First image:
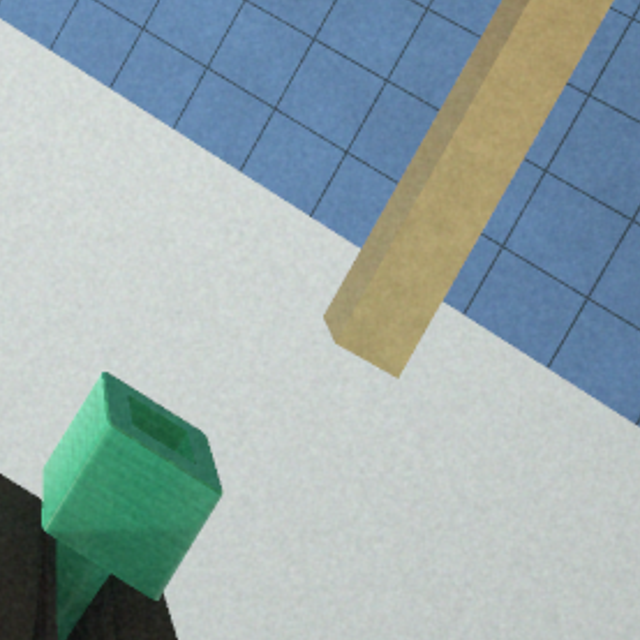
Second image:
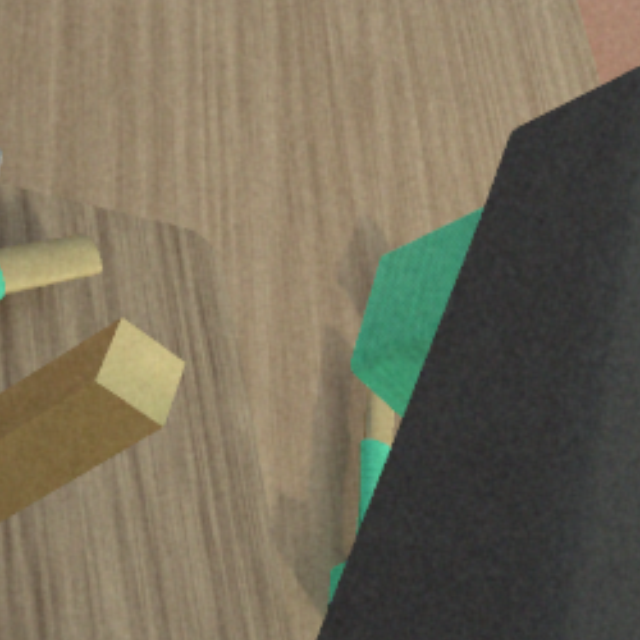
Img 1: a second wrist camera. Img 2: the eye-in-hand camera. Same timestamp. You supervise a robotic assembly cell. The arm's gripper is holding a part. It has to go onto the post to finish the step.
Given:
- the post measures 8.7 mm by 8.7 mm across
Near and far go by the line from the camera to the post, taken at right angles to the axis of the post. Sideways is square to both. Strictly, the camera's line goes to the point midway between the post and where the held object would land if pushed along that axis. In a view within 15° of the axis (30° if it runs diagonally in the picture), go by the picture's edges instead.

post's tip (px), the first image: (359, 346)
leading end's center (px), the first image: (160, 428)
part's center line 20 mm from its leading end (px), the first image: (78, 561)
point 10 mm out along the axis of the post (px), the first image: (320, 415)
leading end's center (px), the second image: (415, 356)
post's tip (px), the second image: (142, 371)
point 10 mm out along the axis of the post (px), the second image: (213, 328)
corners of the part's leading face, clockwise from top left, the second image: (380, 251), (474, 345), (451, 466), (345, 370)
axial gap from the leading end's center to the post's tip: 22.1 mm
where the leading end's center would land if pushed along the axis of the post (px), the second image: (261, 443)
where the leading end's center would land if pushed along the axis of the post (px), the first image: (244, 279)
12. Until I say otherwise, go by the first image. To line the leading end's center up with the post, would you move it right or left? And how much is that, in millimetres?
right, 16.0 mm
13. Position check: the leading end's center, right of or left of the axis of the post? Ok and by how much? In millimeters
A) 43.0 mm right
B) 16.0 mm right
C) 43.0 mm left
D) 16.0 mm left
D
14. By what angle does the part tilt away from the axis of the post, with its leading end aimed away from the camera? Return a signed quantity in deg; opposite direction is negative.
+4
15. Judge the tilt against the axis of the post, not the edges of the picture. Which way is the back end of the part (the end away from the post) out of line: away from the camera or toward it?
Toward it
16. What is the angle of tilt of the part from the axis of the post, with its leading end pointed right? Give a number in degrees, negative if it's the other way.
+2
